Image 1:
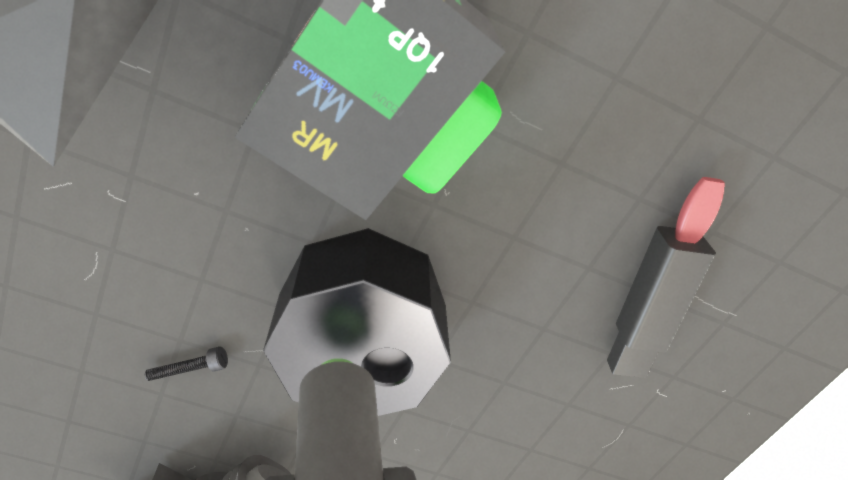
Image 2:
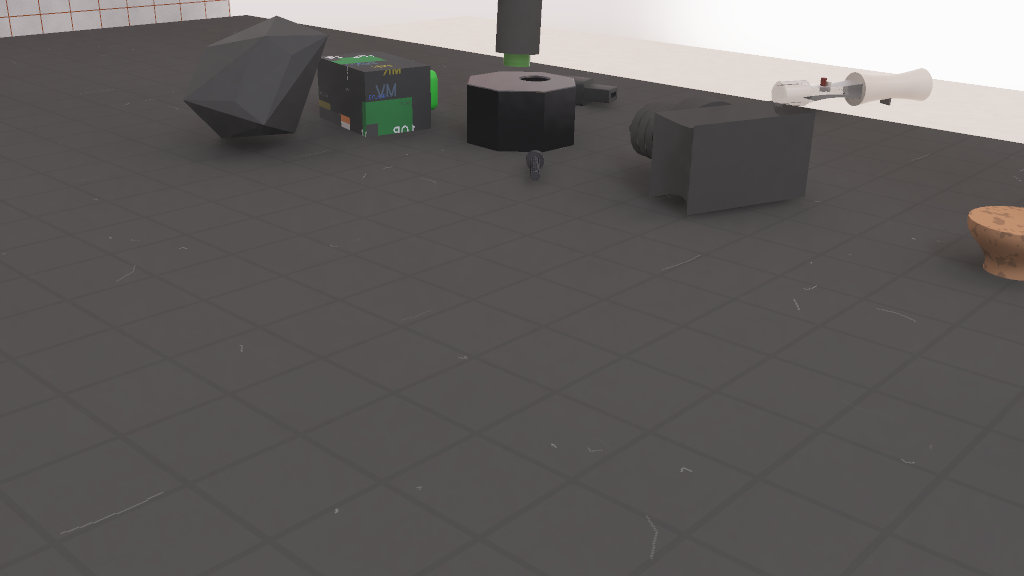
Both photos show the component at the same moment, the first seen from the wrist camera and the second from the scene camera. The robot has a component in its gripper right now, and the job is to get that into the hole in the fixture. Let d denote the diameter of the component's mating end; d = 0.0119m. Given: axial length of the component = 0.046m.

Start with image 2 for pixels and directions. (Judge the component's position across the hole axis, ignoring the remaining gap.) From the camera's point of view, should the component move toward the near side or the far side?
Toward the far side.

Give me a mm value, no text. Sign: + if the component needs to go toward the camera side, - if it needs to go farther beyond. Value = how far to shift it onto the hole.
-11.2

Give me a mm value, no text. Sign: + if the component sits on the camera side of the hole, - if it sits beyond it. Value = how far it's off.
11.2

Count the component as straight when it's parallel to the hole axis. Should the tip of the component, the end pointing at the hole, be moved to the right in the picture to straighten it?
Yes

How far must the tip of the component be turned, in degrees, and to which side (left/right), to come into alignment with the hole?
1.9 degrees, right

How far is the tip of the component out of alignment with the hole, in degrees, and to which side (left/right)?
1.9 degrees, left

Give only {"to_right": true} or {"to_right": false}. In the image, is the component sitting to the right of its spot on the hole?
{"to_right": false}

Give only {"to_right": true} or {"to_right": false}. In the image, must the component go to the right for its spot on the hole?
{"to_right": true}

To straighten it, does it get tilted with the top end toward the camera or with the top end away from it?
Top toward

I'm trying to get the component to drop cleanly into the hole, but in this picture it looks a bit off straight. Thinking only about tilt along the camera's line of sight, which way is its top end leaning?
Away from the camera
